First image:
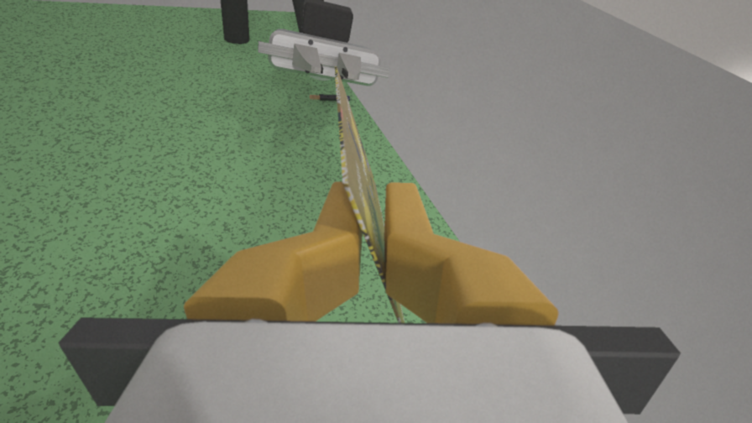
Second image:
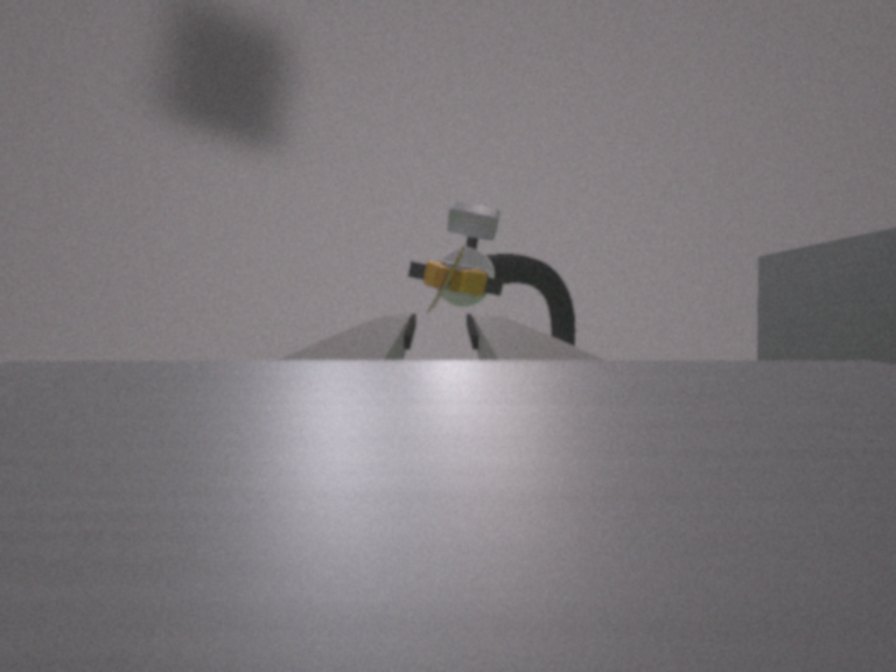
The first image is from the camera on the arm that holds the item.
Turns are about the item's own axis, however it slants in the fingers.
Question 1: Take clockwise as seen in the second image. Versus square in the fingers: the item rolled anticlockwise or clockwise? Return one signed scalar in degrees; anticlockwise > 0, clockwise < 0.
-17
